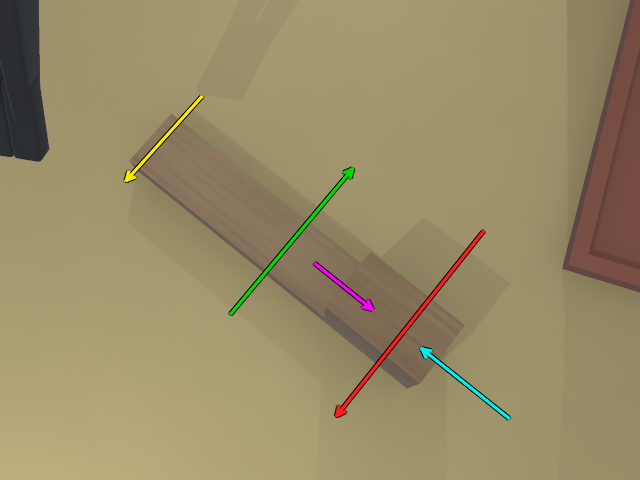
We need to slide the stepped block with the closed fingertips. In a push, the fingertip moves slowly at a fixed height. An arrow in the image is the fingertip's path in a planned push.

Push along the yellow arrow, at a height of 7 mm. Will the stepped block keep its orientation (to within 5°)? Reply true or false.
false
